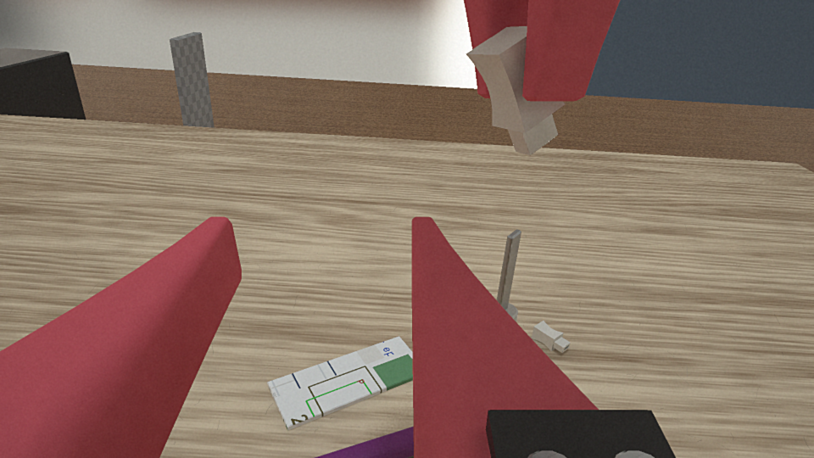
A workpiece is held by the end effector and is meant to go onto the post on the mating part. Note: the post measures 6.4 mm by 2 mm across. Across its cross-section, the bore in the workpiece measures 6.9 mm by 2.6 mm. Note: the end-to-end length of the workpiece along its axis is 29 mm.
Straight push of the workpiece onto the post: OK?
No. Swing the workpiece's top 24 deg right and 14 deg away from the camera, pivoting on its bottom. Turn it 23 deg counterclockwise, as seen from its top. Move the workpiece 1.7 mm left and 1.6 mm away from the camera. Then guide it straight on.

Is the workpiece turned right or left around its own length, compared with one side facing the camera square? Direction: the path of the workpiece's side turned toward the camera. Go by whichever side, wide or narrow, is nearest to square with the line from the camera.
Right

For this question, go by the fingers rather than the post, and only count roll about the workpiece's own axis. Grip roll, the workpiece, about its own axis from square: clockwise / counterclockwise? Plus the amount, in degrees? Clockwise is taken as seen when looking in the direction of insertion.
Clockwise, 3 deg

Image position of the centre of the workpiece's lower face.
(536, 143)

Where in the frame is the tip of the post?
(514, 232)

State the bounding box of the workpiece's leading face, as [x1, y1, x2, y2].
[515, 131, 559, 156]

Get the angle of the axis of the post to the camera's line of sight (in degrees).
63 deg

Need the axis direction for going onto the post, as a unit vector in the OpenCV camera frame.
[-0.05, 0.88, 0.47]

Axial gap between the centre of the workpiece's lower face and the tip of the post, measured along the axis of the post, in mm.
28.4 mm

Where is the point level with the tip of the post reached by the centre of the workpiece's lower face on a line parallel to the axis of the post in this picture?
(520, 236)
